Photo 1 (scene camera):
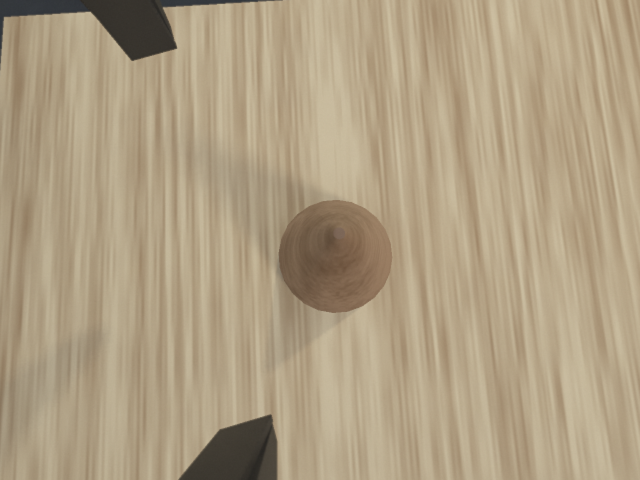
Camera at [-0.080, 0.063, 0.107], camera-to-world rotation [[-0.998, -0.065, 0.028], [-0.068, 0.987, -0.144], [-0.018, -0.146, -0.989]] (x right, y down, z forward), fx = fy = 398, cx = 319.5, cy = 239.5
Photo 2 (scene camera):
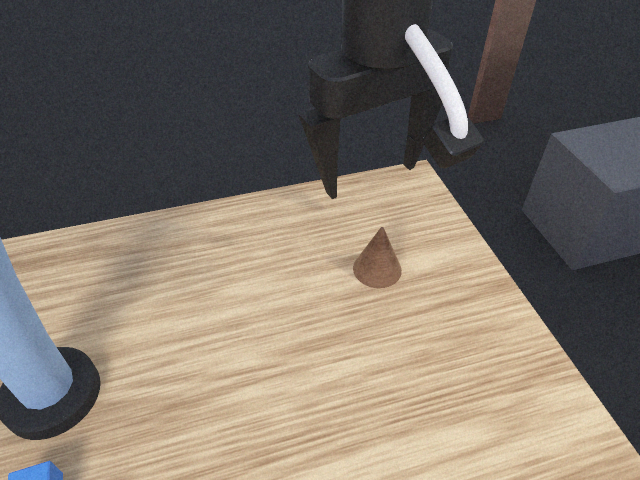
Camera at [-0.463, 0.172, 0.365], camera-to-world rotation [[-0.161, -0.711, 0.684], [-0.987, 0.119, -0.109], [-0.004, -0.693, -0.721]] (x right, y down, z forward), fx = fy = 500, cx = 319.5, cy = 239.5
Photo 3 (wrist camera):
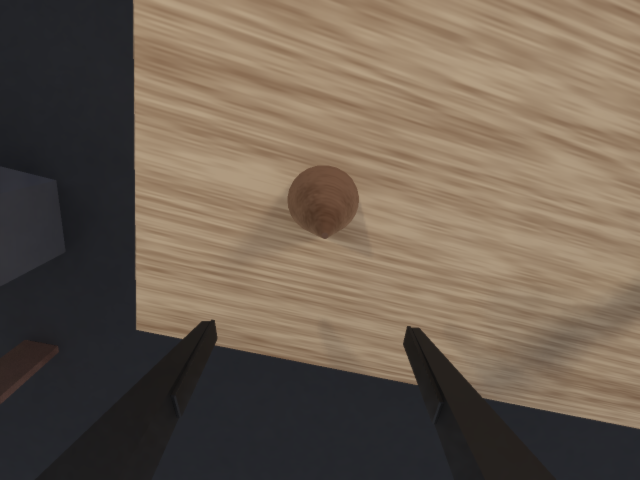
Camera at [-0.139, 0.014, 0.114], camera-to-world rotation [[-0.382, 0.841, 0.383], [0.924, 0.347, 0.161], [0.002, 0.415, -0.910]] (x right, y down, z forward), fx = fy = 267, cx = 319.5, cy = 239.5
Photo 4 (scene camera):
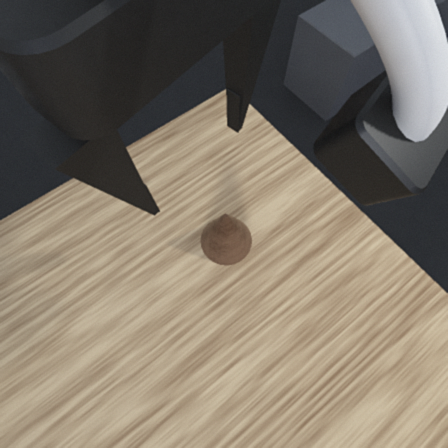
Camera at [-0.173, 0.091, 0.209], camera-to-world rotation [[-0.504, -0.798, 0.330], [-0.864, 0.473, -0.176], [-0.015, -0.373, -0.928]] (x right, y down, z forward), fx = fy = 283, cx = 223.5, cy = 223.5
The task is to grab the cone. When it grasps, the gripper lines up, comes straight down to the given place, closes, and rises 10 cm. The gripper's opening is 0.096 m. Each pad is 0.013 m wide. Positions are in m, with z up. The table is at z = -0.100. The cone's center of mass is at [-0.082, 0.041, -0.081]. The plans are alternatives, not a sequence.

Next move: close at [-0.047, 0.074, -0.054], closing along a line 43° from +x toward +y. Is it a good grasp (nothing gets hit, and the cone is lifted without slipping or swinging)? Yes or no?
No

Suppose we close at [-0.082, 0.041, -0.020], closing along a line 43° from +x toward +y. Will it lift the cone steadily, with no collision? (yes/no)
no

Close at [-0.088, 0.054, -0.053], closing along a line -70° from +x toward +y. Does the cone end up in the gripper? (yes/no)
yes

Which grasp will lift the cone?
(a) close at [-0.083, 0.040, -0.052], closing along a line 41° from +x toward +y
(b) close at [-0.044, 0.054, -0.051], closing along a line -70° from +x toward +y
(a)

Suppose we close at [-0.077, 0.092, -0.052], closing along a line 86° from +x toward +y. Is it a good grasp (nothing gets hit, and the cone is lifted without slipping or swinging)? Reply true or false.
false

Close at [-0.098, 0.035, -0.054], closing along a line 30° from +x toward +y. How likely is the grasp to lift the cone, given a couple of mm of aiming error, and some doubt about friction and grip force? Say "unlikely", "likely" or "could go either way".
likely
